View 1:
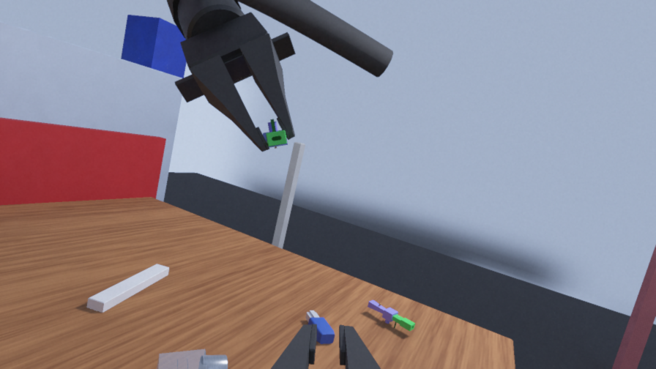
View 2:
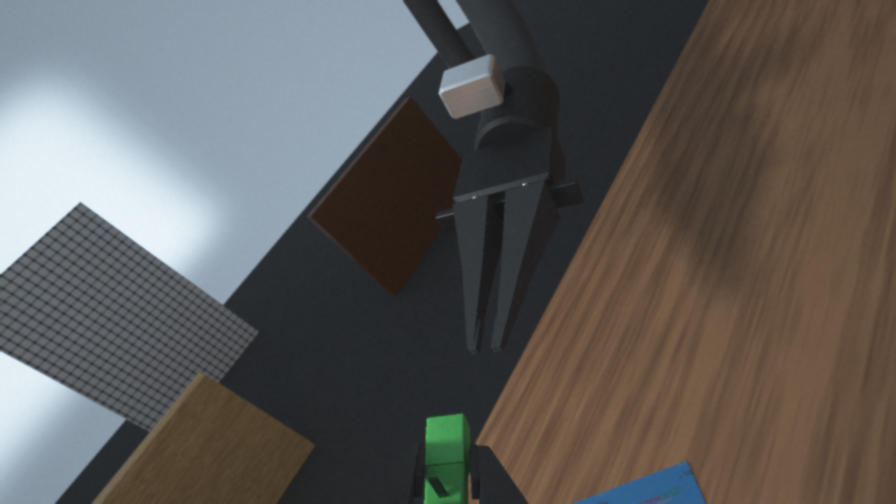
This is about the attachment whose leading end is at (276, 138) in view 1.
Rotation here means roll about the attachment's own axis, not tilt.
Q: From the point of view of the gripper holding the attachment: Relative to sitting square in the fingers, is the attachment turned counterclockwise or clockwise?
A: Counterclockwise
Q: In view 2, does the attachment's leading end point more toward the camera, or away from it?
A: Away
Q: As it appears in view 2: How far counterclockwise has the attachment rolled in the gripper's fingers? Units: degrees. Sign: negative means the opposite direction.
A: 16
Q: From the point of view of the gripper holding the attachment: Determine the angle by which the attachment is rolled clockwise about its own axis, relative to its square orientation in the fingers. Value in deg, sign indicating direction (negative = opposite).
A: -16
